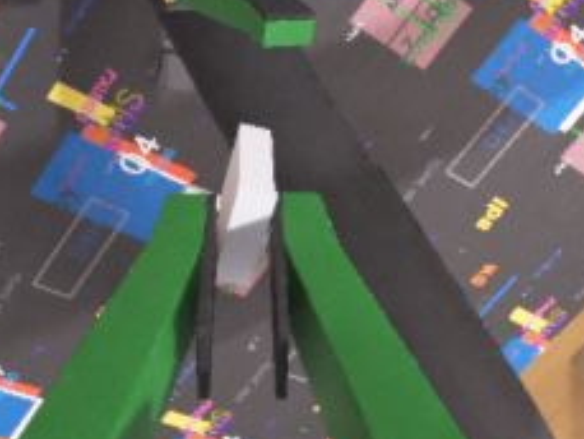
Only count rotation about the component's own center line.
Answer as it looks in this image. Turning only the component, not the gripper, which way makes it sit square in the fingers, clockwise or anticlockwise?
Anticlockwise
